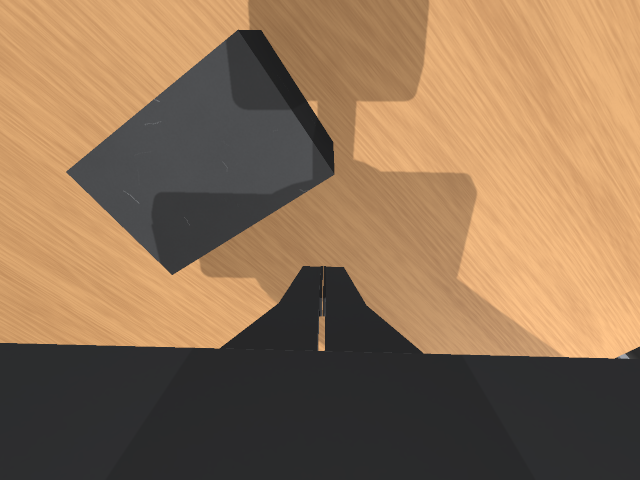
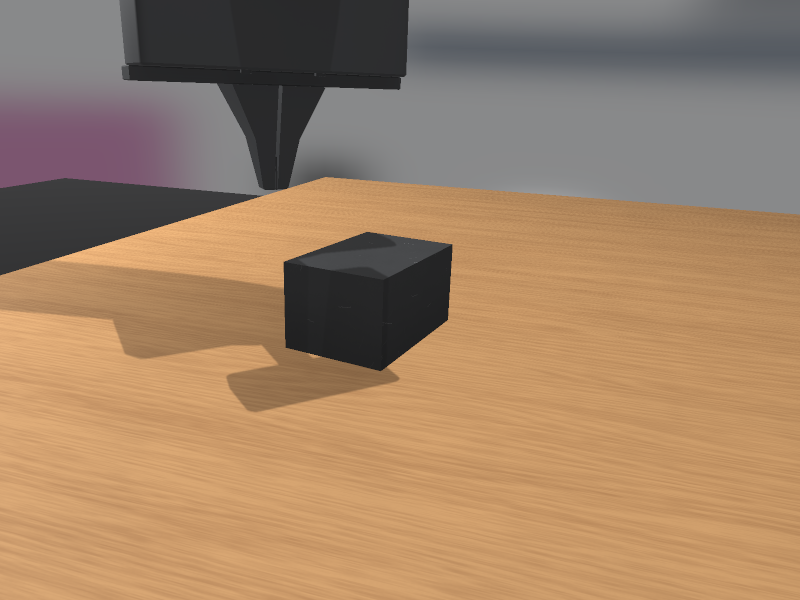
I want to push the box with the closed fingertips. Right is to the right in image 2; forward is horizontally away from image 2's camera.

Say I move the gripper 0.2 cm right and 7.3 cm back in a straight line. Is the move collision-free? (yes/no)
yes
